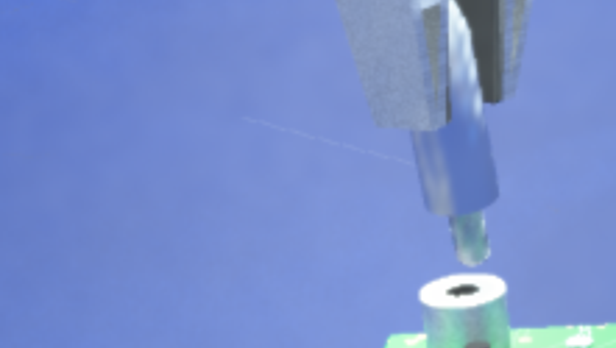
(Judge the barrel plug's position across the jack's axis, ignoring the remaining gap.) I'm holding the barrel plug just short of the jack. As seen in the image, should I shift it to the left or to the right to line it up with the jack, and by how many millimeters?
To the left, 2.4 mm
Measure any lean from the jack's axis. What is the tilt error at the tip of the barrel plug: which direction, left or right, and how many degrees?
Right, 4°
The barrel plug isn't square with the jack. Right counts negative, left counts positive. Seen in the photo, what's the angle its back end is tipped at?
4°
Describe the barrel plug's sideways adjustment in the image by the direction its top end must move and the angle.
Right, 4°
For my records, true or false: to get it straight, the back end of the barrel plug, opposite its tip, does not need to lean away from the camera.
False
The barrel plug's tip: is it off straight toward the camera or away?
Away, by 7°.
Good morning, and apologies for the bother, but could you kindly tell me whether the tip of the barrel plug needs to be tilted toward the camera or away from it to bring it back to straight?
Toward
